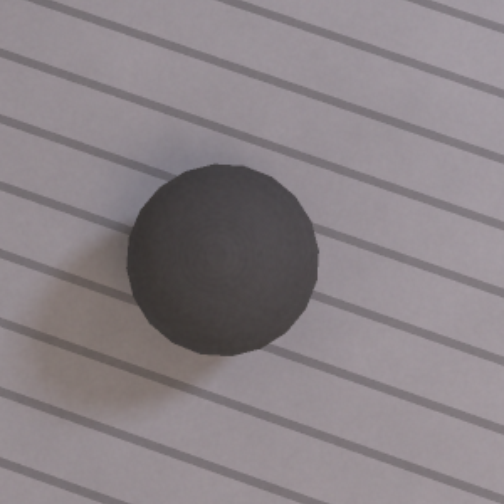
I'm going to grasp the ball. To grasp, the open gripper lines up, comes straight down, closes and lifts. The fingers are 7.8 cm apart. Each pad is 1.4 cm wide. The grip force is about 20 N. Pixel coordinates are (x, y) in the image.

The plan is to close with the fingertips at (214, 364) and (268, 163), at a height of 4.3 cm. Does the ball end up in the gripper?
Yes
